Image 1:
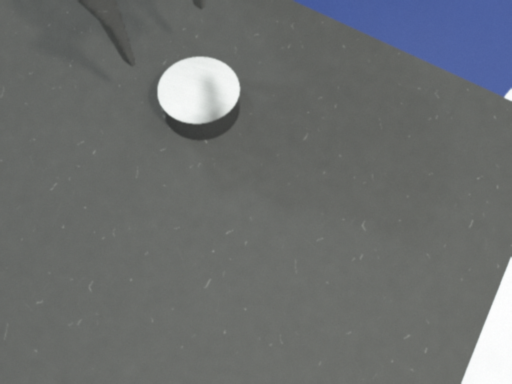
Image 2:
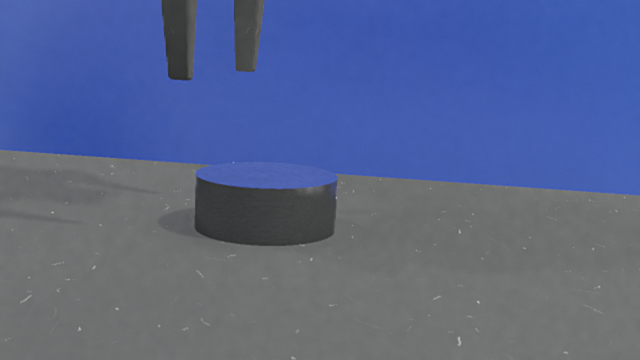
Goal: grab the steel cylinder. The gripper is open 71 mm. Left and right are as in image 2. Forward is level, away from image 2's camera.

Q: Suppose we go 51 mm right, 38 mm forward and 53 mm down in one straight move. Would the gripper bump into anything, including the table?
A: Yes
